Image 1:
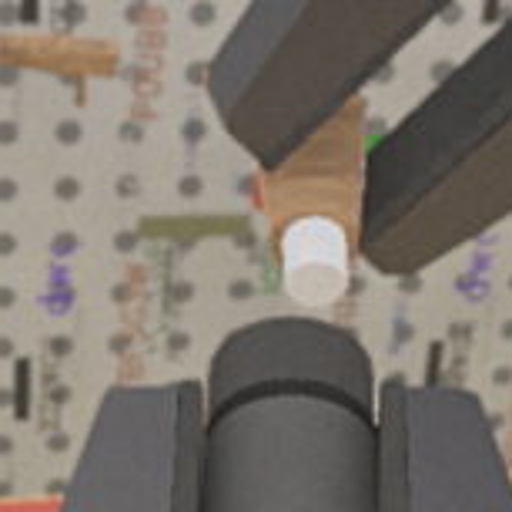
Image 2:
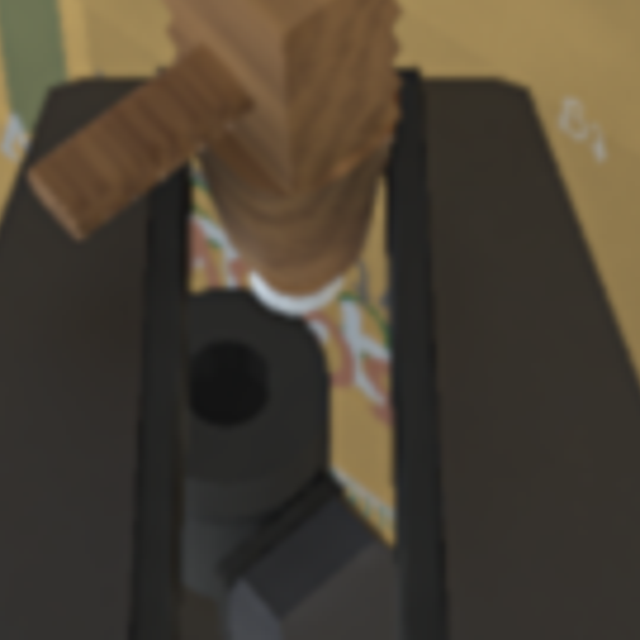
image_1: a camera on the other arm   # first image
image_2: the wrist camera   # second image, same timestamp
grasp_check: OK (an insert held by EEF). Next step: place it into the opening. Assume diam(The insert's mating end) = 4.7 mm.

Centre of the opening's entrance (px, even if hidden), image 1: (291, 376)
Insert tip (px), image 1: (316, 284)
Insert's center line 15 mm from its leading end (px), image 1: (310, 156)
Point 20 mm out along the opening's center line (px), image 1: (291, 186)
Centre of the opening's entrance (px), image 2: (226, 383)
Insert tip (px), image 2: (297, 270)
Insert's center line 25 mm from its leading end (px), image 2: (281, 28)
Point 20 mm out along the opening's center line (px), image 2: (211, 235)
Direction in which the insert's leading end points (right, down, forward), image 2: [0.05, 0.43, 0.90]
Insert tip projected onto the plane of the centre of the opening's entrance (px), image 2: (301, 365)
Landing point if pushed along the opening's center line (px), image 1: (318, 414)

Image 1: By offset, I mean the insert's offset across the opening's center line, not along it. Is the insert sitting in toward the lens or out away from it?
out

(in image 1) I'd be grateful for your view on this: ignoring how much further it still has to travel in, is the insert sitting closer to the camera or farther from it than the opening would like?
farther

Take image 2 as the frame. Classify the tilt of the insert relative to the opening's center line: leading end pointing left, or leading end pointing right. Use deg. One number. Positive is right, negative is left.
1
